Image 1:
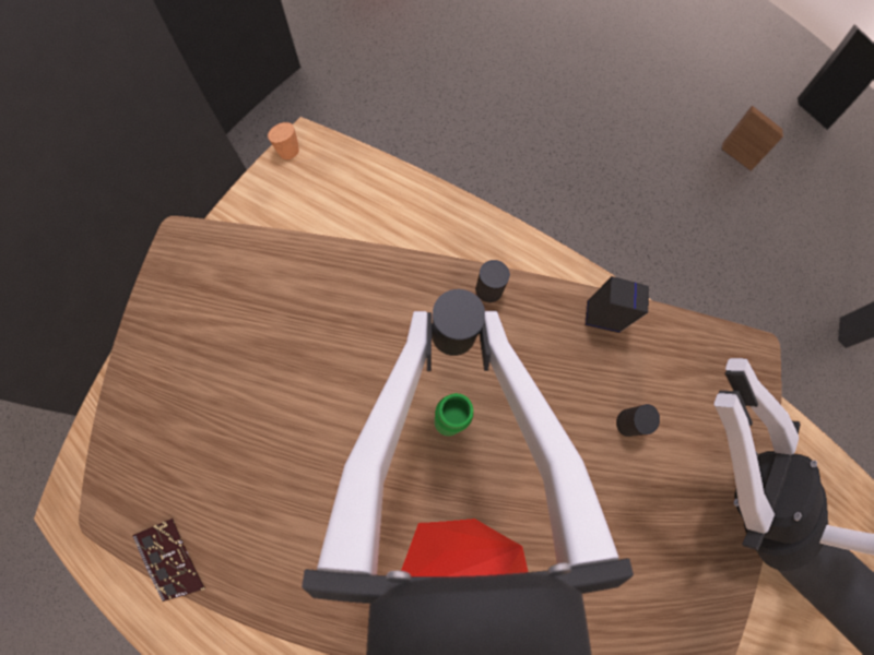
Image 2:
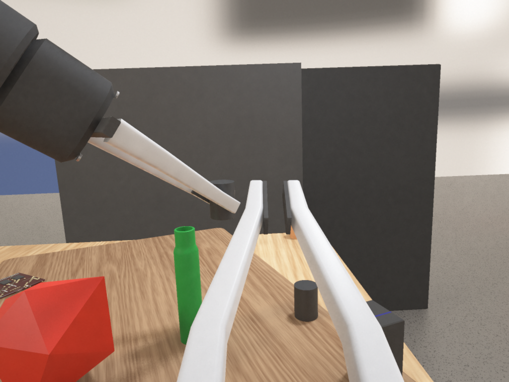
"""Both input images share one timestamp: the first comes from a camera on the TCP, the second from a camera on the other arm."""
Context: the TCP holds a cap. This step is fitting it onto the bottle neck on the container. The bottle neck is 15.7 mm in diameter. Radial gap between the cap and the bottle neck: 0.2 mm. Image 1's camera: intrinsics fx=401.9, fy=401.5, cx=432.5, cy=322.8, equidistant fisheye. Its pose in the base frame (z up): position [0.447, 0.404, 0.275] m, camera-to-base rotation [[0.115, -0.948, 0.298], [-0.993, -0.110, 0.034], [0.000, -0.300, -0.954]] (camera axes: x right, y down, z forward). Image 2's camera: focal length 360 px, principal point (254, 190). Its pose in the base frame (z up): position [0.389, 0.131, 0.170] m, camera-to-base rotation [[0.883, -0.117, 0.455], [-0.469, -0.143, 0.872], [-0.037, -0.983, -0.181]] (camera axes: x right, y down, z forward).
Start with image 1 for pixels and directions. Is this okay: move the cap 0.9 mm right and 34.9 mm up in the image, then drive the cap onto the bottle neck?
Not yet. That move goes the wrong way. Move the cap 0.9 mm right and 34.9 mm down in the image. Then push it straight on.
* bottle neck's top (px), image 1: (456, 410)
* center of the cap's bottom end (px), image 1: (453, 334)
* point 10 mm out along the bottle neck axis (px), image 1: (457, 408)
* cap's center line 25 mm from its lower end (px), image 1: (458, 317)
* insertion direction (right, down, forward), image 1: [0.00, 0.30, 0.95]
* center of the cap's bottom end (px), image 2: (222, 216)
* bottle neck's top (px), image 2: (184, 228)
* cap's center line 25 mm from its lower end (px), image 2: (221, 187)
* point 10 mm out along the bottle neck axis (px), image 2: (183, 216)
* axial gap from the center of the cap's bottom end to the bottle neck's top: 3.3 mm
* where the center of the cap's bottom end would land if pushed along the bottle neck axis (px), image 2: (223, 220)
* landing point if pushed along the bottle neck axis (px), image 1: (453, 336)
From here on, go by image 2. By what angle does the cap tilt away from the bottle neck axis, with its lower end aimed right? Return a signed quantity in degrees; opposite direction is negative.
-1
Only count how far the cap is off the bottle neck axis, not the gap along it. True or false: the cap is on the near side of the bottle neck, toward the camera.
False
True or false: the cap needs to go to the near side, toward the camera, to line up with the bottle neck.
True
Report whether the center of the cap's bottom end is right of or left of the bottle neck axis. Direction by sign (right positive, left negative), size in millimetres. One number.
+31.0
